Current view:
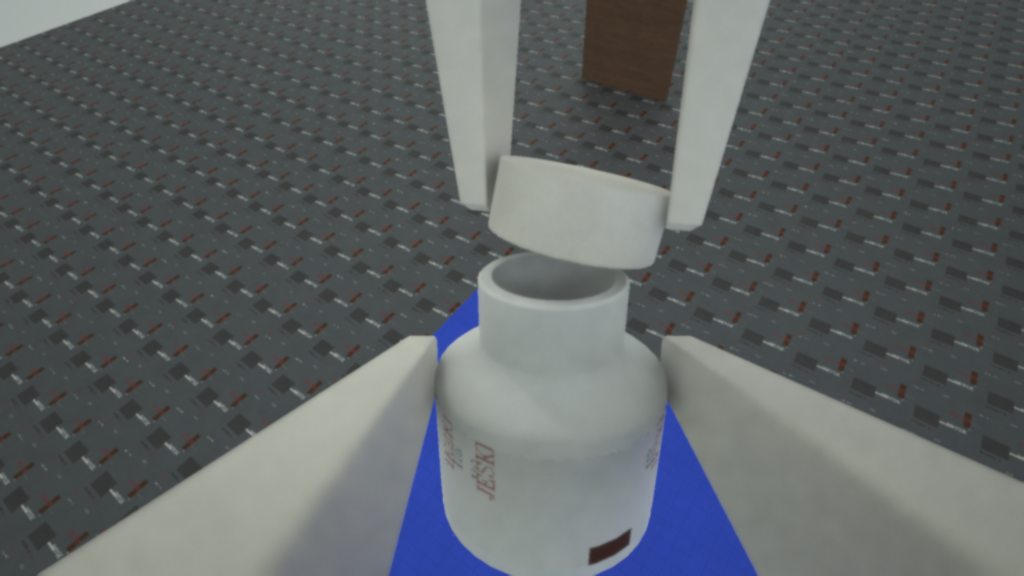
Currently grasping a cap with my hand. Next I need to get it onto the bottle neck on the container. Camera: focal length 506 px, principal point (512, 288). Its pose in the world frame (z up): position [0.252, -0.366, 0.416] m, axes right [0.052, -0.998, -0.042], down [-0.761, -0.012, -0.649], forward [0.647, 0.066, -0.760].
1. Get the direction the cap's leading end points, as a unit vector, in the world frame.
[-0.51, 0.20, -0.84]
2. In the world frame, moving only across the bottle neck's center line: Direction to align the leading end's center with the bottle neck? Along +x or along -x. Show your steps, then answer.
Move right ≈ -3.8 mm, along [-0.04, -1.00, 0.00]
Move farther from the camera ≈ -7.9 mm, along [0.90, -0.04, -0.44]
x: -3.8 × -0.04 + -7.9 × 0.9 = -7.0 mm
Final answer: -x
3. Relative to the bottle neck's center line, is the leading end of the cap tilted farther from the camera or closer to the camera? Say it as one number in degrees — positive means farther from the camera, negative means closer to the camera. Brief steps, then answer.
If it were straight, the cap would be seen about 72° from end-on
It's seen about 78° from end-on
Its rear end leans 78 - 72 = 6° farther from the camera, so its leading end points closer to the camera
Final answer: -6
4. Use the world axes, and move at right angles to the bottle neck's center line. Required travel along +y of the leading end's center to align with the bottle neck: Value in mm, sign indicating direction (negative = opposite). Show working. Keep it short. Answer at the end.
Move right ≈ -3.8 mm, along [-0.04, -1.00, 0.00]
Move farther from the camera ≈ -7.9 mm, along [0.90, -0.04, -0.44]
y: -3.8 × -1.0 + -7.9 × -0.04 = 4.1 mm
Final answer: 4.1
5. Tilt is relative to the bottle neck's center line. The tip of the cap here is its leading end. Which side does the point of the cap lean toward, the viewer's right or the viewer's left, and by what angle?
The viewer's left, 11°
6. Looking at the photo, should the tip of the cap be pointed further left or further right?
It should be pointed further right.
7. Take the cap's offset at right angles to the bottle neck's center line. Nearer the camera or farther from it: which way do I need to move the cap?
Nearer the camera.
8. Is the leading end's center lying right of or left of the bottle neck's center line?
Right
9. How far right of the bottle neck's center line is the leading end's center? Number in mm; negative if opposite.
3.8
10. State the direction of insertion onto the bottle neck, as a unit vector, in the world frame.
[-0.44, 0.02, -0.90]
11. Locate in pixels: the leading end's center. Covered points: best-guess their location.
(570, 240)
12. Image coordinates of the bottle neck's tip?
(553, 274)
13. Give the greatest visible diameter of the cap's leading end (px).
169
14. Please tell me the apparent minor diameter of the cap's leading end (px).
36
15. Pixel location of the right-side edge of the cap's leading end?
(652, 258)
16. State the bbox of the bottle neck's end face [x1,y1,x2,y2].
[480, 251, 626, 305]
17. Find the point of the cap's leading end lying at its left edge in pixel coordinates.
(489, 223)
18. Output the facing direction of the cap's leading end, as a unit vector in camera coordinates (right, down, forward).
[-0.19, 0.93, 0.32]
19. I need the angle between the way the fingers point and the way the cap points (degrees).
9
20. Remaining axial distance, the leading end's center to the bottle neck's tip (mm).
5.9 mm
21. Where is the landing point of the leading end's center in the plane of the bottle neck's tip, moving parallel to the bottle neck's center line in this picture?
(569, 263)
